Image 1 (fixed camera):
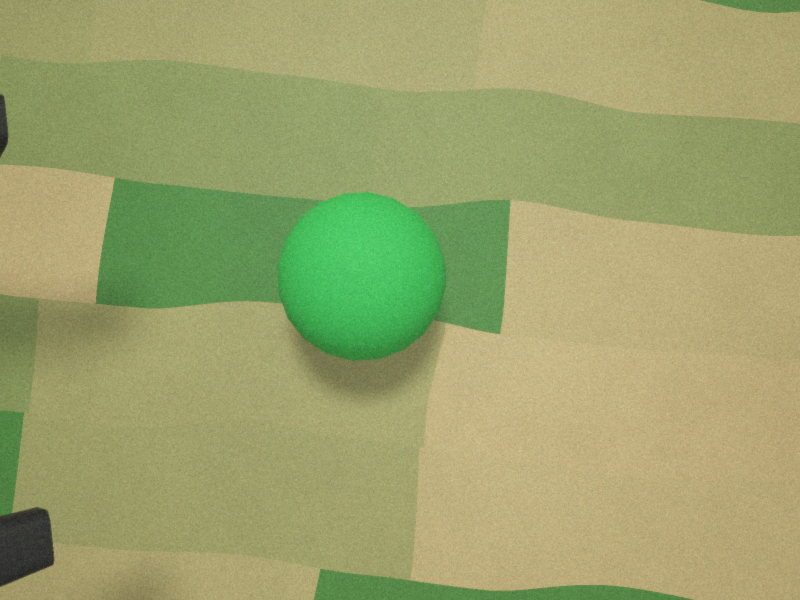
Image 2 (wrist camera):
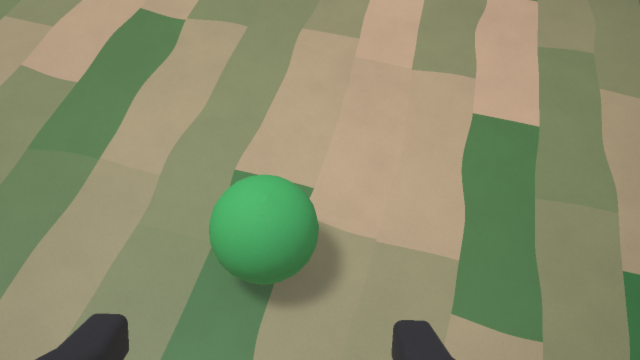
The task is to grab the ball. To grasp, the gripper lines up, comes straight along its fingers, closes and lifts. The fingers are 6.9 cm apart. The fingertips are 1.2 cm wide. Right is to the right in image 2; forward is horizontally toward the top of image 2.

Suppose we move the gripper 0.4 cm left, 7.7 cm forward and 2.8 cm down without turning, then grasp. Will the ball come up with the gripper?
No
